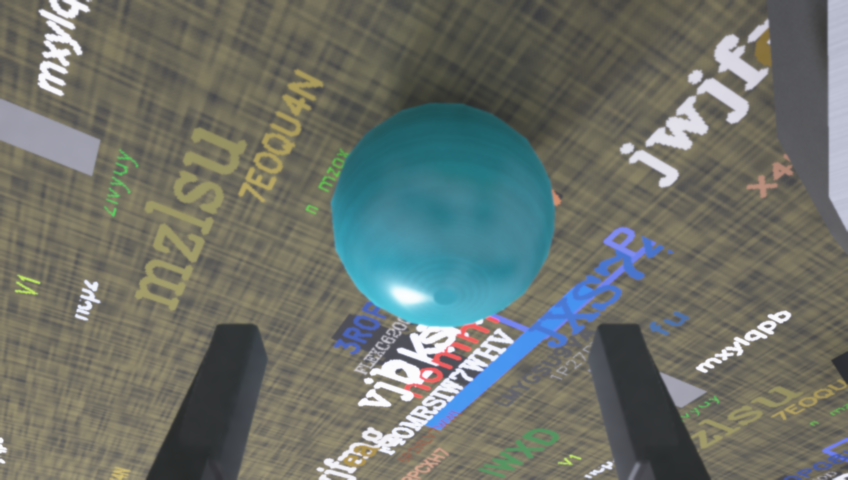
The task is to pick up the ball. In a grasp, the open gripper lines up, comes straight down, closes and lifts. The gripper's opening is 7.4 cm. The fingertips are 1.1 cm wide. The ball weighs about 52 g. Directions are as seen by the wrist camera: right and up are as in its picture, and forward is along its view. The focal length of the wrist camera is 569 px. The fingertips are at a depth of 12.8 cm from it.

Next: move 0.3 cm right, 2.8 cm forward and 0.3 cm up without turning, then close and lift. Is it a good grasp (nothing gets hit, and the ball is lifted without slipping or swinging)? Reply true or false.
false

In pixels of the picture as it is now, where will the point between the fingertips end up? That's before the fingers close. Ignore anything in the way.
[439, 312]

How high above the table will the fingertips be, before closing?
3.4 cm

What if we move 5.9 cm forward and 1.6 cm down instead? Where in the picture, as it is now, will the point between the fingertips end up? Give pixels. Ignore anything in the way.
[426, 357]

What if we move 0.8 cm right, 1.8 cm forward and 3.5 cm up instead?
[460, 192]
